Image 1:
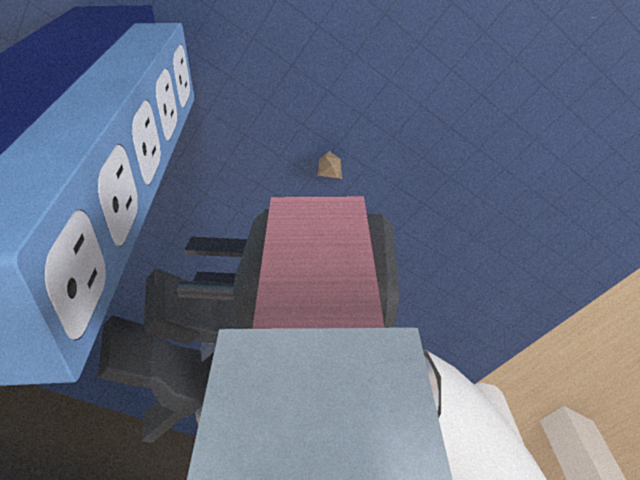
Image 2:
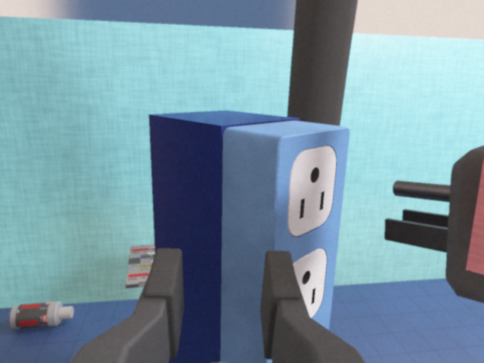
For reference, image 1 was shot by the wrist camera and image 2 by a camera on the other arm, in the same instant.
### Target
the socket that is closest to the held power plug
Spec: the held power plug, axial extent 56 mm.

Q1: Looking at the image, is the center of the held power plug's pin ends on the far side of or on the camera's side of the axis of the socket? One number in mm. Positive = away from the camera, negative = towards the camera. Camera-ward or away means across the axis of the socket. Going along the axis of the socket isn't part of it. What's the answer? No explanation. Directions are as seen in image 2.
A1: -1
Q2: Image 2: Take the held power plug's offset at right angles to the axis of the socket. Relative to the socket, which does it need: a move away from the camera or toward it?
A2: away
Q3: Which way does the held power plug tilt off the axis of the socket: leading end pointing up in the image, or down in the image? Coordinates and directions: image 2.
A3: down
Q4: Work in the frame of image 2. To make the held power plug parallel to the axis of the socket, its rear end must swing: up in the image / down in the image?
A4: down
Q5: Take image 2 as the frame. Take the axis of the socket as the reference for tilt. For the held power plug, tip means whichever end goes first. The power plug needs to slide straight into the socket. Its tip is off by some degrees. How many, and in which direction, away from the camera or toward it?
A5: 3 degrees, away from the camera.
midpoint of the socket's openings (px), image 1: (79, 273)
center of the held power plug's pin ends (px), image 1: (184, 275)
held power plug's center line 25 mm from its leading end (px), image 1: (275, 279)
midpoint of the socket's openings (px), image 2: (313, 191)
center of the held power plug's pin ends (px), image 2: (394, 207)
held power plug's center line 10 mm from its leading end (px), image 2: (430, 212)
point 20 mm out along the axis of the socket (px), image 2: (366, 205)
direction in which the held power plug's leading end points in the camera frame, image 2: [-0.70, -0.09, 0.70]
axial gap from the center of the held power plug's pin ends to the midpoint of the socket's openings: 29 mm
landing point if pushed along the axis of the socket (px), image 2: (313, 186)
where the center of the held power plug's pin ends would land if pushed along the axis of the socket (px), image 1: (77, 279)
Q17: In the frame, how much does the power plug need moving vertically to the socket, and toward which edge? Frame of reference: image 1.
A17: 1 mm, toward the top edge
